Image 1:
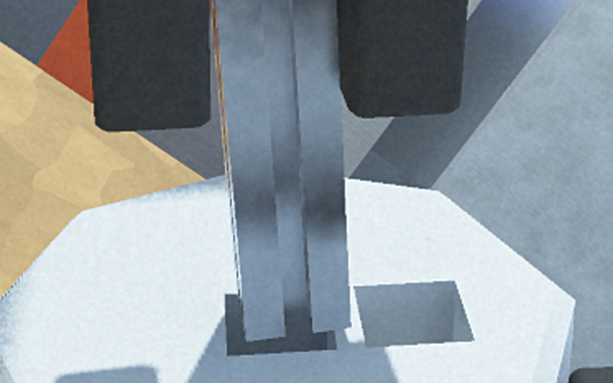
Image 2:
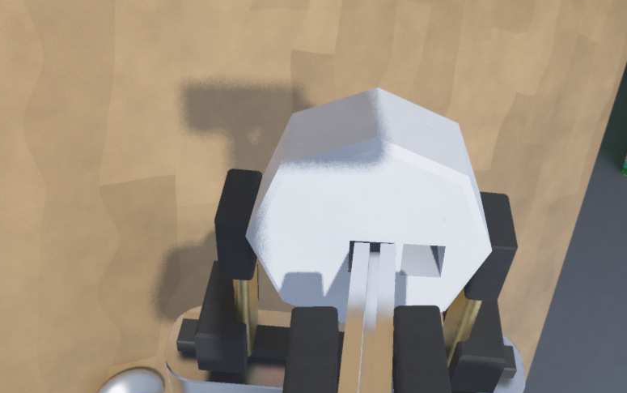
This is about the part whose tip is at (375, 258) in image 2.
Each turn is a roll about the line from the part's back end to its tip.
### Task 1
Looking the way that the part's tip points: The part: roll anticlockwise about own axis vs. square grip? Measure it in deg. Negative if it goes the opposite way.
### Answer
0

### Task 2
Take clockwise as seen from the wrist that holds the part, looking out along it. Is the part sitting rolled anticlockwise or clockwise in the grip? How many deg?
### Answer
0 deg

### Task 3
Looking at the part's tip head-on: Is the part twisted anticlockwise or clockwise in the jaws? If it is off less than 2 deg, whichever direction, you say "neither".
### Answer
neither
